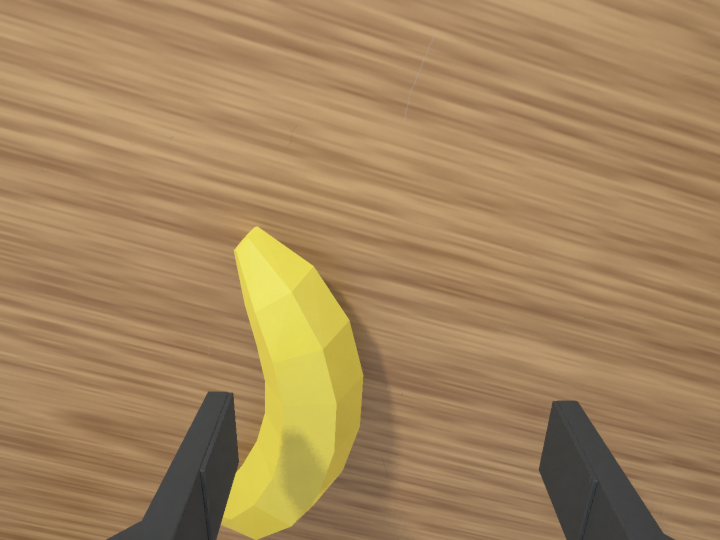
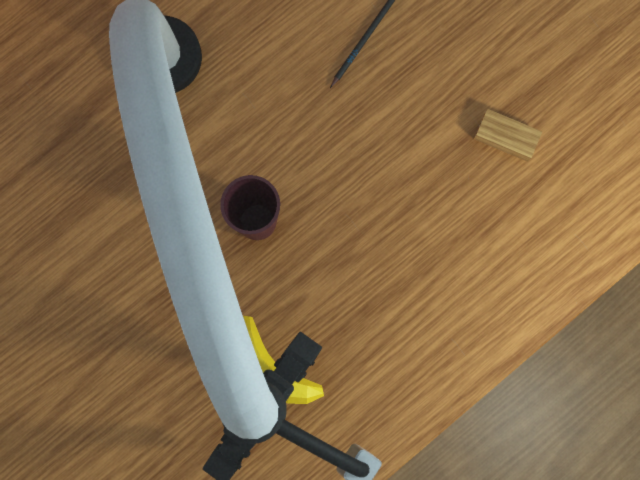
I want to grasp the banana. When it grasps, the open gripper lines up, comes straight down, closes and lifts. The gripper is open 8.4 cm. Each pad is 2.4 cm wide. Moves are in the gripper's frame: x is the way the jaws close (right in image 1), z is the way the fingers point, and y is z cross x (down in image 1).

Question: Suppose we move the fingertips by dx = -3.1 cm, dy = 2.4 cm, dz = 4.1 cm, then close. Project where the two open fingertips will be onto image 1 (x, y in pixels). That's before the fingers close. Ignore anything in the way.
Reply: [180, 403] and [414, 409]

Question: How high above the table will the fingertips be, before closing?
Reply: 0.8 cm

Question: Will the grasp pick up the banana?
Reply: Yes.

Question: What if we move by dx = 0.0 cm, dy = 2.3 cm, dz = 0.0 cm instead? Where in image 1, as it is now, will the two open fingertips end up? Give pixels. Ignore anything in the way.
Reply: [241, 490] and [532, 497]

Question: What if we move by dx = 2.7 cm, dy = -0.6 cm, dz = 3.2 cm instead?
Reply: [340, 348] and [601, 355]
